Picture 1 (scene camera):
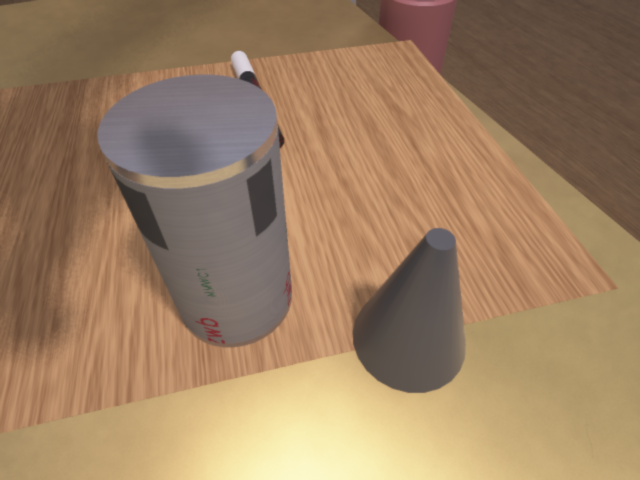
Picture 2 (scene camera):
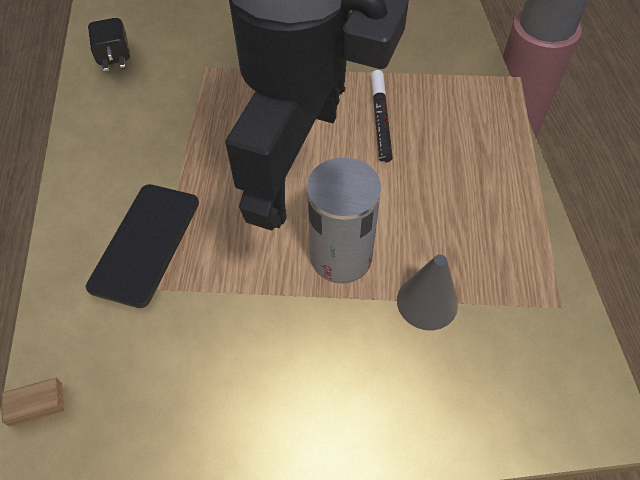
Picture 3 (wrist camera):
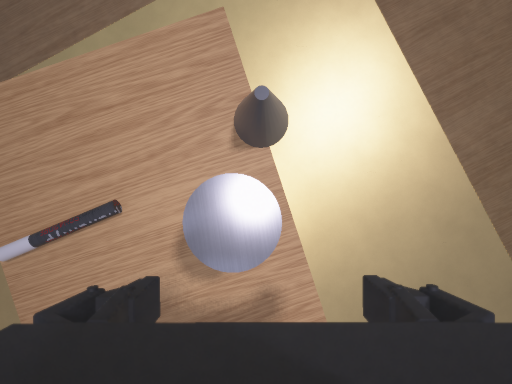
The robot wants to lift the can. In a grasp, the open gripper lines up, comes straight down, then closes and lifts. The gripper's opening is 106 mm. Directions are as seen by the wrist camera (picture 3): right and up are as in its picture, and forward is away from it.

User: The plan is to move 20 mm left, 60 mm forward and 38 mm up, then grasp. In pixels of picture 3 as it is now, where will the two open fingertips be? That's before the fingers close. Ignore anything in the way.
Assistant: (162, 214) and (302, 213)

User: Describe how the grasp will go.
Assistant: It's held firmly, and lifts cleanly.

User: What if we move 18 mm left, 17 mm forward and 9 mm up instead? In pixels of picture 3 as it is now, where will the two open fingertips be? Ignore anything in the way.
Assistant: (140, 269) and (319, 269)

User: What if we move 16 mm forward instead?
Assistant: (170, 285) and (351, 284)

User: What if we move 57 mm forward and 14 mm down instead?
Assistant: (188, 284) and (331, 284)

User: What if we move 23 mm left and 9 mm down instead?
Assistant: (116, 314) and (317, 313)
